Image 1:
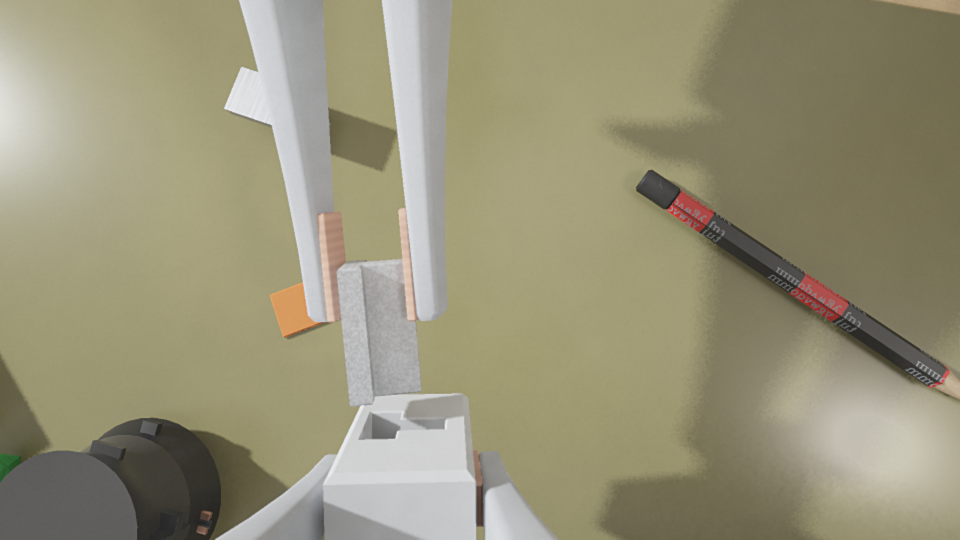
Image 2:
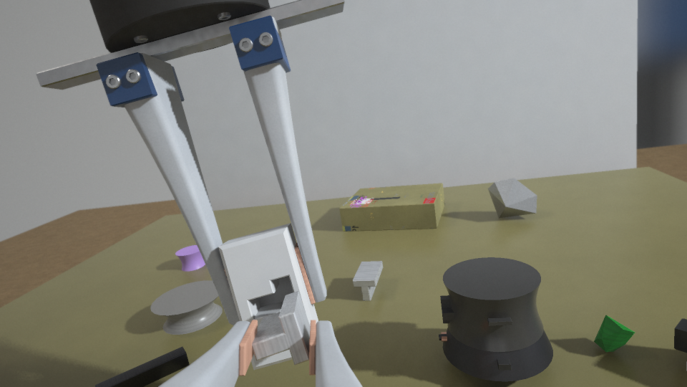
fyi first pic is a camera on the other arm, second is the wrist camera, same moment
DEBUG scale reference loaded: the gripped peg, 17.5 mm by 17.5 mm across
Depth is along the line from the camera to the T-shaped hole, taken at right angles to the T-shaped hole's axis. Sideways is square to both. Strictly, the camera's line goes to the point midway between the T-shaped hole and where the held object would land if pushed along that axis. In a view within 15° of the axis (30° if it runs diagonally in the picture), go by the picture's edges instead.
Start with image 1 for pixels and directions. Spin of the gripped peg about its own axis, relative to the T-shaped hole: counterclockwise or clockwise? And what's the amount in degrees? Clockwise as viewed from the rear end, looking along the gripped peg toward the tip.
counterclockwise, 3°
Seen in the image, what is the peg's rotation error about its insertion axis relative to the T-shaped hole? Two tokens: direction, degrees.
anticlockwise 3
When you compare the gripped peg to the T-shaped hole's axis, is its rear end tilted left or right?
left
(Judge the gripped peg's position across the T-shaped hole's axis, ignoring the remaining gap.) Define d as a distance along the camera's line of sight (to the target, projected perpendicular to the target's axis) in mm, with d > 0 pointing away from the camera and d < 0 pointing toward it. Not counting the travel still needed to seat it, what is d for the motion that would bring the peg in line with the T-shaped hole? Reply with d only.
-5.6
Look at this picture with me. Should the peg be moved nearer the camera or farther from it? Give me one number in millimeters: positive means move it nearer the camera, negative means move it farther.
+5.6 mm
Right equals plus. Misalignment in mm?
-4.5 mm
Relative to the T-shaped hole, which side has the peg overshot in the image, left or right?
Left
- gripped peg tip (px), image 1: [387, 392]
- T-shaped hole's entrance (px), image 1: [405, 423]
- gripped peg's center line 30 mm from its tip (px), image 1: [377, 279]
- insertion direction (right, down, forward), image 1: [0.01, 1.00, 0.08]
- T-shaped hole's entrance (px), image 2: [272, 303]
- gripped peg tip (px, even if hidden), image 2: [285, 317]
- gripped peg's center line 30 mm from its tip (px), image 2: [279, 340]
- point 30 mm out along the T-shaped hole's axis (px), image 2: [260, 328]
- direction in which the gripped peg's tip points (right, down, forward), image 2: [-0.06, 0.03, 1.00]
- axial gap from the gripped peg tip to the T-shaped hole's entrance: 6.7 mm
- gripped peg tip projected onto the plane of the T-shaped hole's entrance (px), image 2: [287, 312]
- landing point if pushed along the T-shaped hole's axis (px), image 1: [388, 417]
